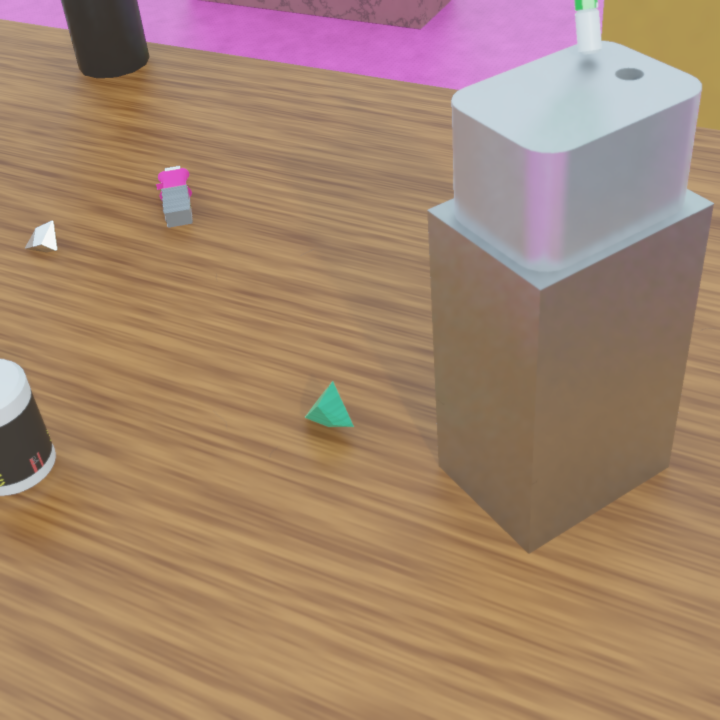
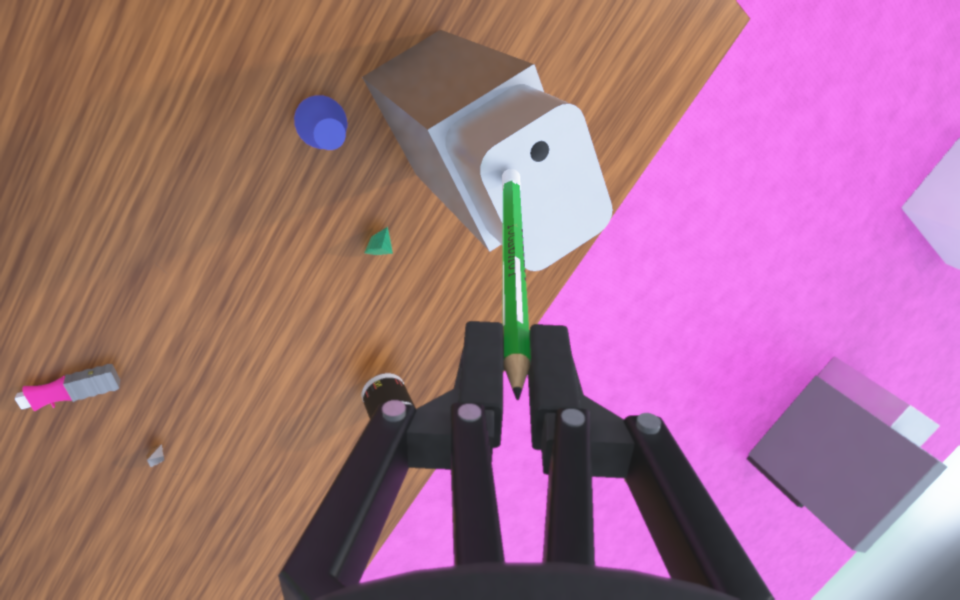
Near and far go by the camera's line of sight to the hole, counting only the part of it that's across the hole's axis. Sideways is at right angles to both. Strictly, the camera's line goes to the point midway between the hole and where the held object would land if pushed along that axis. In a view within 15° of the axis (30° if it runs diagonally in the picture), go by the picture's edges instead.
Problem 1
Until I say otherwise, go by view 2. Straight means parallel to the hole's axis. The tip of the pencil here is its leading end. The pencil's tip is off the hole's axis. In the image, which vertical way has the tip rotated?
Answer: Up

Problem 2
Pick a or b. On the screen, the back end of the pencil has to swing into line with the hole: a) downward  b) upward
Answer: b

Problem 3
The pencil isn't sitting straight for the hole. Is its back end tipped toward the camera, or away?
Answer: Toward

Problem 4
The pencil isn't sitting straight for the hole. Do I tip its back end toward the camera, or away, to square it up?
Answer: Away

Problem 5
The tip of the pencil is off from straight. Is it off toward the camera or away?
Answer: away

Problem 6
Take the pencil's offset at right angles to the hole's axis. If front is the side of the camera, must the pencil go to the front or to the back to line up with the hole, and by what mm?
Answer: To the back, 6.5 mm.

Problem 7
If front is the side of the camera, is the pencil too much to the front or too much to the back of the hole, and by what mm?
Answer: Too much to the front, 6.5 mm.

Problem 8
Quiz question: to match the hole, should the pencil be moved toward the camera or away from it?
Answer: Away from it

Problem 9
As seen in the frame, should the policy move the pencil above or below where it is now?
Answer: Above
